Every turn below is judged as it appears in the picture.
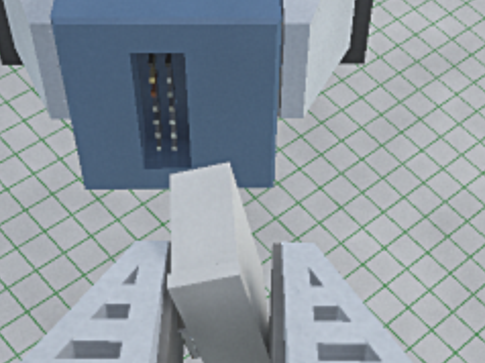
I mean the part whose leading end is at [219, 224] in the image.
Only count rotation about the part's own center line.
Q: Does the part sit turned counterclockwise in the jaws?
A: Yes
